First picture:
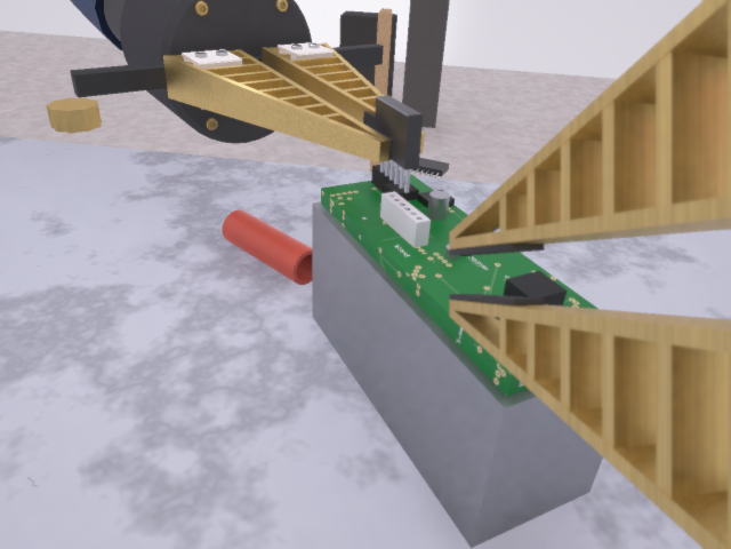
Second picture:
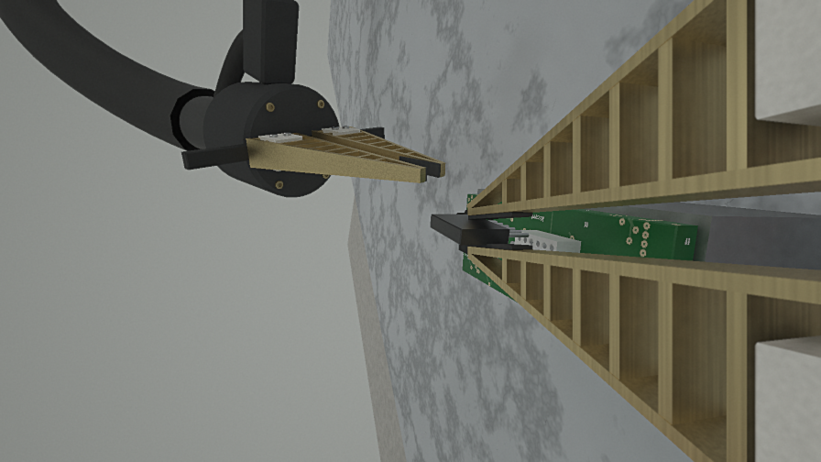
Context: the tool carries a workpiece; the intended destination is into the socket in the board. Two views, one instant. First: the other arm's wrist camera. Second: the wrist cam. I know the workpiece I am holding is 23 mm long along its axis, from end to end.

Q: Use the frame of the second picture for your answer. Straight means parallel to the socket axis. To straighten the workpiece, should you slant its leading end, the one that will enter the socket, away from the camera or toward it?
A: toward

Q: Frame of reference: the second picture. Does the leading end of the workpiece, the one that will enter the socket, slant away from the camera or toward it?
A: away

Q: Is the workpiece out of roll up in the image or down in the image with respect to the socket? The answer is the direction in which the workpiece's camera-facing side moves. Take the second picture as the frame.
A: Down

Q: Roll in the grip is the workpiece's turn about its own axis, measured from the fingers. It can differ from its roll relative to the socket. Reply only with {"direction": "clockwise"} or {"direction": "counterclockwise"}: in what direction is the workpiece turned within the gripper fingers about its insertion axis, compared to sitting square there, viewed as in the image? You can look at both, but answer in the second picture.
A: {"direction": "clockwise"}

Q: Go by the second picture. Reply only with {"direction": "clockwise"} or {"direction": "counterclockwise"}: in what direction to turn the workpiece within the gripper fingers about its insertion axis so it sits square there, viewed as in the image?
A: {"direction": "counterclockwise"}

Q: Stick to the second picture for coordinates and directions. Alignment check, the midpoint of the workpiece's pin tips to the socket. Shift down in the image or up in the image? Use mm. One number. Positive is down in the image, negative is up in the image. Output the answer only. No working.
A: 5

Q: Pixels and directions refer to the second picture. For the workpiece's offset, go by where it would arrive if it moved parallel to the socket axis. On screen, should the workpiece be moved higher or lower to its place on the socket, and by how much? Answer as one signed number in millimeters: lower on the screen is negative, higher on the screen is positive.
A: -5 mm

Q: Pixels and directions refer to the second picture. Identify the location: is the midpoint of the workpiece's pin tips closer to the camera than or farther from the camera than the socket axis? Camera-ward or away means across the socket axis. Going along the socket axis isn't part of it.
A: Closer

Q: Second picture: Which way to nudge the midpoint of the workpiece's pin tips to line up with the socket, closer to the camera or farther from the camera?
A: Farther
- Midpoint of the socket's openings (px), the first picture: (405, 206)
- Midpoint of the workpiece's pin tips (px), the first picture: (393, 181)
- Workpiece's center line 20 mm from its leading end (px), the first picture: (397, 115)
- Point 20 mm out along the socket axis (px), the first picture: (410, 144)
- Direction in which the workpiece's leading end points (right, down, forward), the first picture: [-0.03, 0.86, 0.51]
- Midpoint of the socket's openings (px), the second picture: (534, 242)
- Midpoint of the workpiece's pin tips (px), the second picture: (510, 228)
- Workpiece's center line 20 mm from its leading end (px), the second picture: (453, 228)
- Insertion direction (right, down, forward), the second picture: [0.95, 0.00, 0.30]
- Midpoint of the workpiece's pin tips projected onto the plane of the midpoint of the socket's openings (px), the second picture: (535, 228)
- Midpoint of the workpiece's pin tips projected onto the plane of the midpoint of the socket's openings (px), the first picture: (391, 208)
